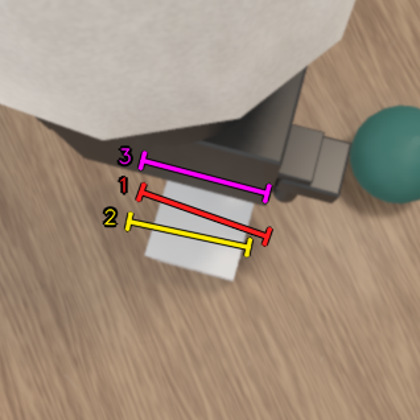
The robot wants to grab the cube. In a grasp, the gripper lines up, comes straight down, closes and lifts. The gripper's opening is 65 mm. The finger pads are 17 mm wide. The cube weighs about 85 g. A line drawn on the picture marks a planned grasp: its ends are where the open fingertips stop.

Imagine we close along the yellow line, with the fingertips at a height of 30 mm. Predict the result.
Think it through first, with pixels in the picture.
Open fingertips: (129, 221) and (248, 247)
Way in: clear.
The fingers overlap it by 15 mm from their tips.
Width at the pads: 45 mm
Once gripped, the pads press on it head-on.
Weight: about 85 g
Center of mass: (203, 228), 5 mm horizontally from the middle of where it's gripped
The pads can hold that.
Answer: It's held firmly, and lifts cleanly.
